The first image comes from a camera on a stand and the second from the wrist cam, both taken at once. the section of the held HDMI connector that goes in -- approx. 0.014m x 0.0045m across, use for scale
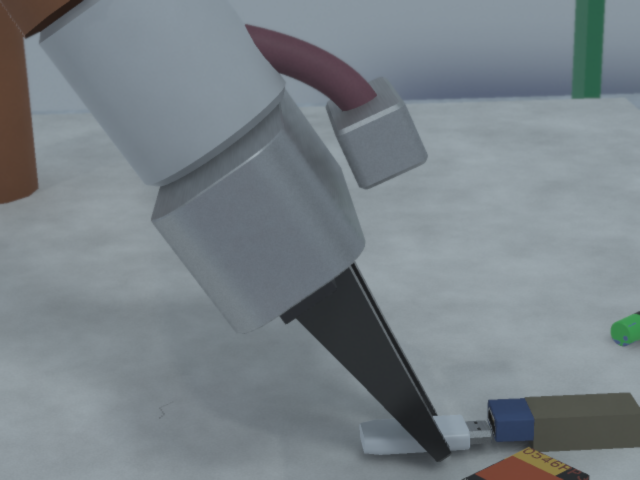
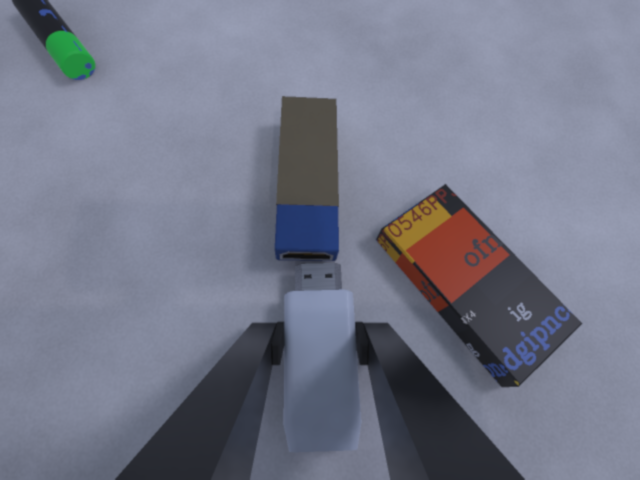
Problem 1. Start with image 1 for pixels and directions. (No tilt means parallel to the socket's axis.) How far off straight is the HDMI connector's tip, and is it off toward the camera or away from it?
2°, away from the camera
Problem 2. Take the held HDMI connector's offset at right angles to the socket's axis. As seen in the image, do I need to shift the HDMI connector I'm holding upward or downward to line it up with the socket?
upward
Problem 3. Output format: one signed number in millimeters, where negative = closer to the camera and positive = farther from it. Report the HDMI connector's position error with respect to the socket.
-2.1
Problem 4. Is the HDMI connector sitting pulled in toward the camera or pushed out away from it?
Pulled in toward the camera, 2.1 mm.
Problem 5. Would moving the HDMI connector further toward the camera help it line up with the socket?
No
